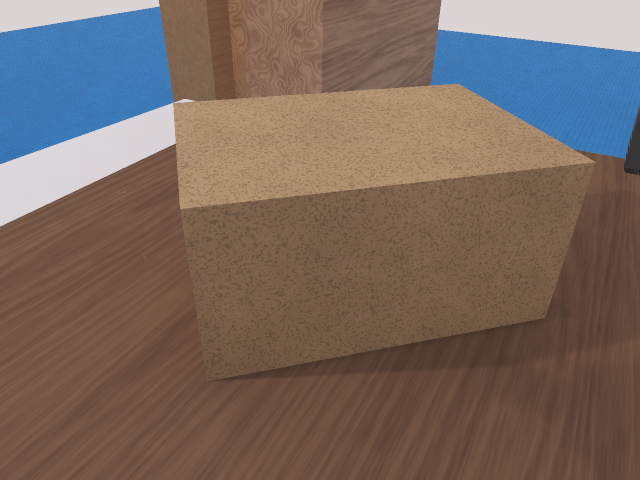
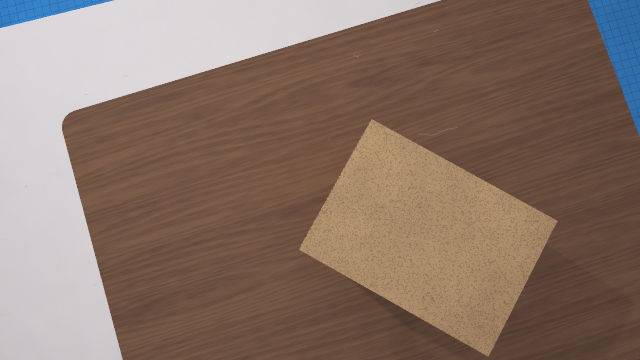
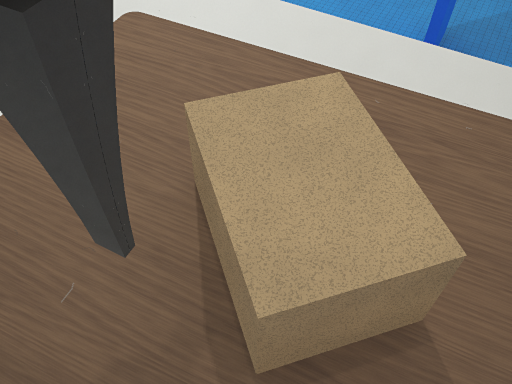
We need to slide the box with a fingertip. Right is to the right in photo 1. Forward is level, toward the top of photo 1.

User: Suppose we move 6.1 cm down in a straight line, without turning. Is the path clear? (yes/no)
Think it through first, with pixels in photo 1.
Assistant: Path of the gripper's tip: (639, 165) to (563, 365)
Height above the table: 8.9 cm to 2.9 cm
Nothing is in the way.
Answer: yes
